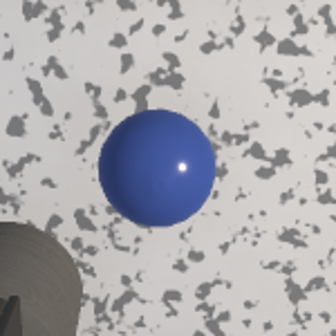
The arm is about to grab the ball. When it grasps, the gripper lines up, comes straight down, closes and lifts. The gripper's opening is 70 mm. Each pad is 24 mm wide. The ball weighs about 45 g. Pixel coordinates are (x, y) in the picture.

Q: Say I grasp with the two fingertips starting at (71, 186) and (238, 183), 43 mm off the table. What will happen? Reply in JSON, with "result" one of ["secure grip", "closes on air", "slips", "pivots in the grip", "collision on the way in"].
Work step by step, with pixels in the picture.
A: Way in: clear.
The fingers overlap it by 9 mm from their tips.
They meet a corner or a slope.
That's too steep for friction to hold.
Answer: {"result": "slips"}
